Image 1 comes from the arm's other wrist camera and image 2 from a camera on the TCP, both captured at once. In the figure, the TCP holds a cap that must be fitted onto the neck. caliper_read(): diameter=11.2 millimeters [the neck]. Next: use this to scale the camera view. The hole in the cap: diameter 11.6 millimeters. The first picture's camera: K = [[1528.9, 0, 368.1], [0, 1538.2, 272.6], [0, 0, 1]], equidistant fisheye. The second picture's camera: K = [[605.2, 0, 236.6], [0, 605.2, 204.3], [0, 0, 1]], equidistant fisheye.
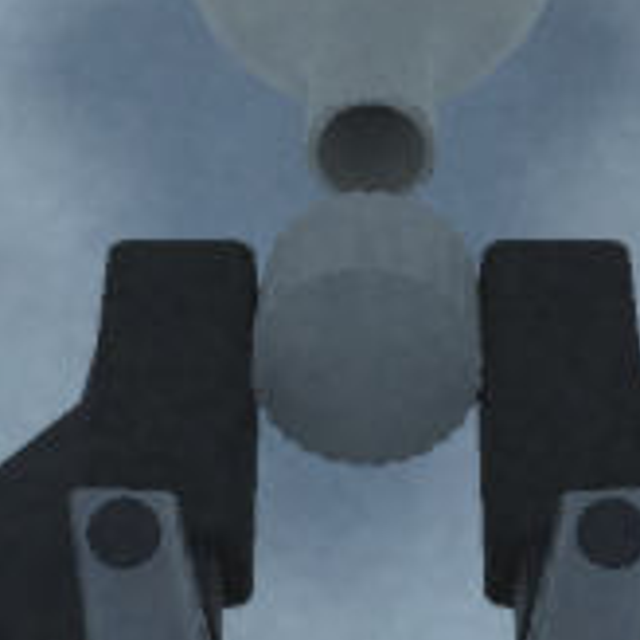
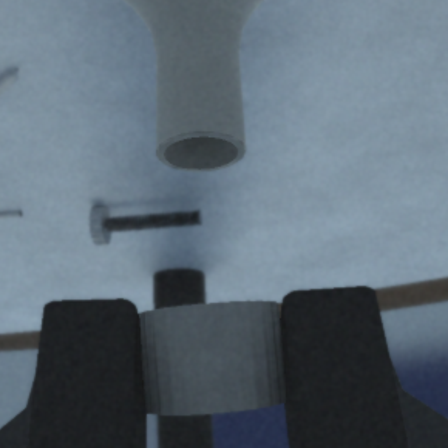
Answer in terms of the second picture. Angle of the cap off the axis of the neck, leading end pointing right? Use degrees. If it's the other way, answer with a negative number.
-2

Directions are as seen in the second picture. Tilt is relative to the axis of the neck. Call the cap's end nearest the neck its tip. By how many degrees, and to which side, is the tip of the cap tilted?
2° to the left

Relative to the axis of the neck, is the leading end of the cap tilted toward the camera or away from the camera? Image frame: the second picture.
toward

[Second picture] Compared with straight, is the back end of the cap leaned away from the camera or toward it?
Away from the camera
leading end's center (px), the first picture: [370, 288]
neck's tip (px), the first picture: [371, 152]
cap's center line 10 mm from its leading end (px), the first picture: [366, 362]
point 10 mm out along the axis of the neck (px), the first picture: [371, 218]
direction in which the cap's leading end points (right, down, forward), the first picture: [0.03, -0.48, 0.87]
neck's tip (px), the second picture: [201, 154]
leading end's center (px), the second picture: [208, 309]
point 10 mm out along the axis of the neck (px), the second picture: [204, 231]
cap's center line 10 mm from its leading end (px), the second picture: [216, 397]
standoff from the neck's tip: 19.3 mm
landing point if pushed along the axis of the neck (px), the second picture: [201, 154]
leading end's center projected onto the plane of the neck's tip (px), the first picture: [370, 151]
